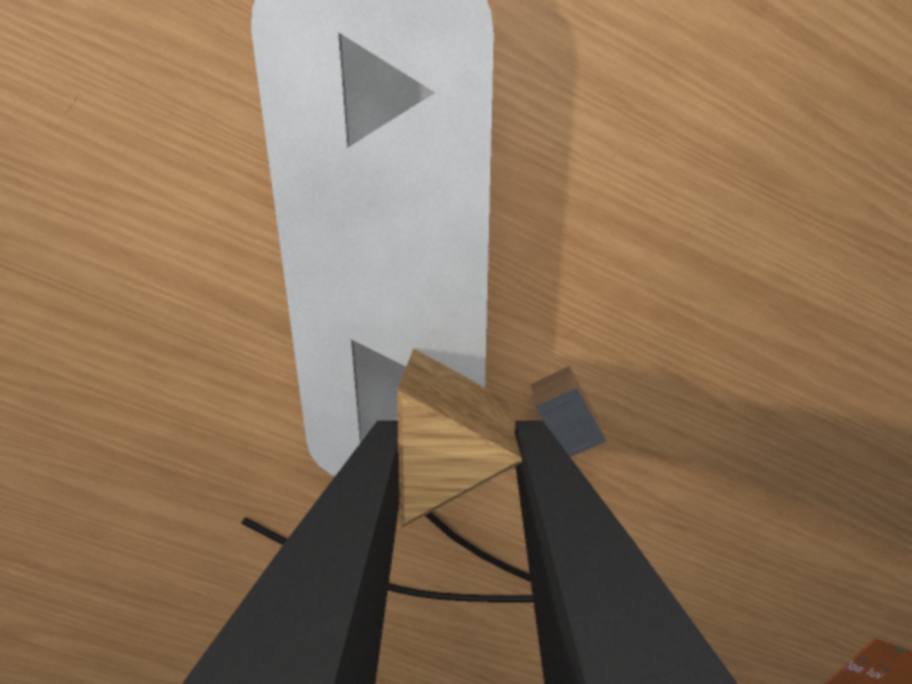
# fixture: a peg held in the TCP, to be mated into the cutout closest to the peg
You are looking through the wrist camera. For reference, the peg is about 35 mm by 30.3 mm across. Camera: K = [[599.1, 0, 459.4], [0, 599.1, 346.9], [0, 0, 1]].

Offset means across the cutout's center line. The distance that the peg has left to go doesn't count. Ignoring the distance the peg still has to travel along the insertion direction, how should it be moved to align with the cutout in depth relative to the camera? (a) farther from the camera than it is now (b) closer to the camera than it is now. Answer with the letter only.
a
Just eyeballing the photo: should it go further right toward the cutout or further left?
It should go further left.
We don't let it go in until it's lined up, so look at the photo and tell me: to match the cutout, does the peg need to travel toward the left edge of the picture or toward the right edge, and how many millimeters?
Toward the left edge, 18 mm
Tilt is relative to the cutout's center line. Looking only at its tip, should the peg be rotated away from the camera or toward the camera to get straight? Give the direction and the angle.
Toward the camera, 16°
